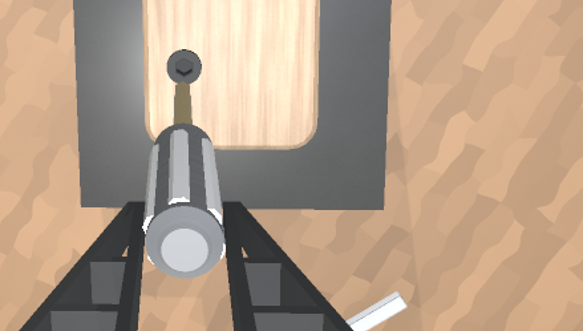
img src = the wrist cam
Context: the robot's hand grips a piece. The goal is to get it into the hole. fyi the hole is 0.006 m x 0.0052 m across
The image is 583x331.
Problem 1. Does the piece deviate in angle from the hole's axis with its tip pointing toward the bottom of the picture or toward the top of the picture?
up
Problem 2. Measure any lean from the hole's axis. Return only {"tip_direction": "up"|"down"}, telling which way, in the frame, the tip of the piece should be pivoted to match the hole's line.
{"tip_direction": "down"}
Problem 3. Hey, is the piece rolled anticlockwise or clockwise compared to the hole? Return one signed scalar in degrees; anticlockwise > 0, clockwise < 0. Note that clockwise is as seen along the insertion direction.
0.0
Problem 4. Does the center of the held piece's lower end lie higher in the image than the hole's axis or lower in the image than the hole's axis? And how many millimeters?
lower, 2 mm
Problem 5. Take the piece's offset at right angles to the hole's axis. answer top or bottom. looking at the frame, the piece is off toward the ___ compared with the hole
bottom
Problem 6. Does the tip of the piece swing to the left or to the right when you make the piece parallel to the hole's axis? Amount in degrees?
right, 1.3 degrees
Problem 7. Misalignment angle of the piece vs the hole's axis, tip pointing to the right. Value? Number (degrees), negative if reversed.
-1.3
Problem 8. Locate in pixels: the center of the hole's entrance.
(184, 67)
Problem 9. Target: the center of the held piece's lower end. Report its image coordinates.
(182, 88)
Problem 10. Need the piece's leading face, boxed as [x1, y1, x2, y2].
[175, 81, 189, 96]
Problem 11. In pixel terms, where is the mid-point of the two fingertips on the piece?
(184, 214)
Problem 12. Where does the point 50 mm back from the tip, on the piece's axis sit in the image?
(183, 143)
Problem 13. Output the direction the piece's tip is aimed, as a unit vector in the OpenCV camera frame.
[0.07, -0.23, 0.97]
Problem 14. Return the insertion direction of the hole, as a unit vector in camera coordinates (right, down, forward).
[0.09, -0.19, 0.98]
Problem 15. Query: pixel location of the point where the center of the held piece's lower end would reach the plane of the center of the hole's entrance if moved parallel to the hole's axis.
(183, 73)
